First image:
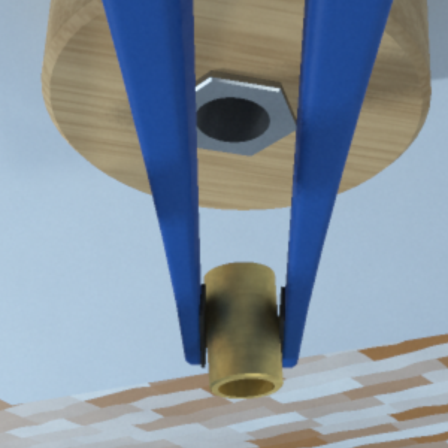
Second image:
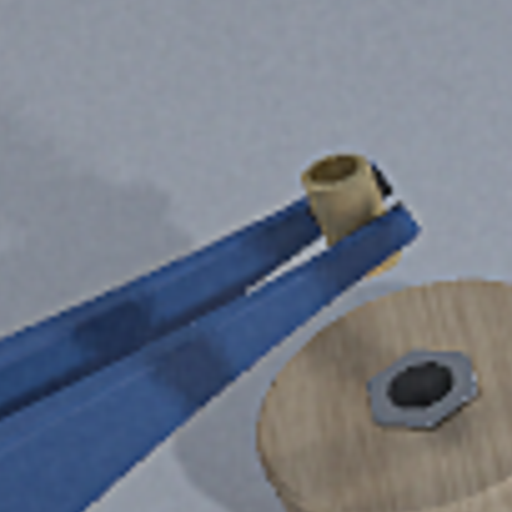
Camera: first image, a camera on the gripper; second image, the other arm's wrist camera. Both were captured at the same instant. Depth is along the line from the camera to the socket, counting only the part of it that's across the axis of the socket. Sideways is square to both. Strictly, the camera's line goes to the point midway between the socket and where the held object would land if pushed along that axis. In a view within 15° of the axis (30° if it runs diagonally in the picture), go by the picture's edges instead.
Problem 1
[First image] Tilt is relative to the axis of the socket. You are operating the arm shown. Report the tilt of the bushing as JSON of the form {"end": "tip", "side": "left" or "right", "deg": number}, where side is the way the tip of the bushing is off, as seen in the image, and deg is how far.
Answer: {"end": "tip", "side": "left", "deg": 5}

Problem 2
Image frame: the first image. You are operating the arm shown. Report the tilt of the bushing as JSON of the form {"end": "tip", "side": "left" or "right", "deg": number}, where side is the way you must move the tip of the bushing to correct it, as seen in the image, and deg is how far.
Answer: {"end": "tip", "side": "right", "deg": 5}

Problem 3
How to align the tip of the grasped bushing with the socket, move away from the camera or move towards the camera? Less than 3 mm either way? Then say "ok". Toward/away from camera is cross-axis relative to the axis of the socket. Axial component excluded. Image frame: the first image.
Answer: ok

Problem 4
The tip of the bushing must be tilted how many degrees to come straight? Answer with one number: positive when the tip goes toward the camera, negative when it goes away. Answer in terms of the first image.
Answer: -2°

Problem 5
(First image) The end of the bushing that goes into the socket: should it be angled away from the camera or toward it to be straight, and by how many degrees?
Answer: Away from the camera, 2°
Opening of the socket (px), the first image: x=232, y=120
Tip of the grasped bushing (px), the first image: x=239, y=277
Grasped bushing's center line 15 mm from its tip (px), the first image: x=244, y=360
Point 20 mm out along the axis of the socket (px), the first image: x=228, y=217
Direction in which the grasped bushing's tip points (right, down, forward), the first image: [-0.06, -0.94, 0.33]
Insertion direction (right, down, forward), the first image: [0.03, -0.93, 0.37]
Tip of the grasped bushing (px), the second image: x=369, y=260
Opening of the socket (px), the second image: x=420, y=385
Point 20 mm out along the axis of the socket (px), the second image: x=389, y=312
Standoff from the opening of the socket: 31 mm
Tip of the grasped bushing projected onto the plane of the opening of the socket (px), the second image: x=419, y=378
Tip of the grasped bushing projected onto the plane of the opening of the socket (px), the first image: x=244, y=122
